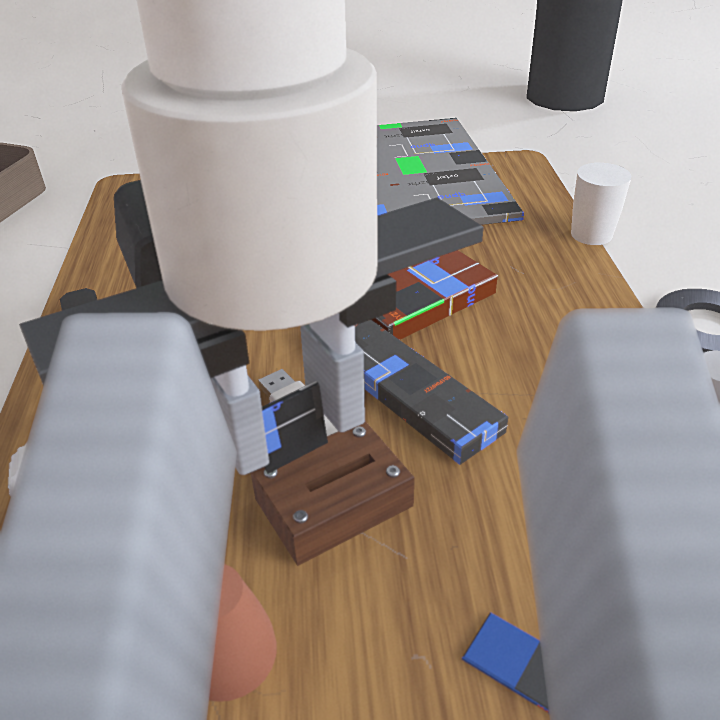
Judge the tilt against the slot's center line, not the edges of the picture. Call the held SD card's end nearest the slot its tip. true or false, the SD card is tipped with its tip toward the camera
false
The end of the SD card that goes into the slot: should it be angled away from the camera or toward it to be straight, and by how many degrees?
Toward the camera, 6°
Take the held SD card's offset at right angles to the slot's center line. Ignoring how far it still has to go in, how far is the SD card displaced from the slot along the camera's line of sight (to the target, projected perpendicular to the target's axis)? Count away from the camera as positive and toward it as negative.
+5.6 mm
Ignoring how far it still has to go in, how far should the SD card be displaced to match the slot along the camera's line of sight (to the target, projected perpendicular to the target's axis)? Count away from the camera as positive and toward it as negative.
-5.6 mm
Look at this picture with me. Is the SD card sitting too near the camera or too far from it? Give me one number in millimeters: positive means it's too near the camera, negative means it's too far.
-5.6 mm
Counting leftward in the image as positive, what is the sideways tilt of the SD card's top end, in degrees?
3°
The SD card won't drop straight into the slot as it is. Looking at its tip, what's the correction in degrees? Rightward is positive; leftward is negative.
-3°
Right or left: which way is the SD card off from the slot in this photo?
It's off to the left.
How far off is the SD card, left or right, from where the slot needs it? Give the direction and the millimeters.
14.6 mm left
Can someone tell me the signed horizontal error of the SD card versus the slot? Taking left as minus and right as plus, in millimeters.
-14.6 mm
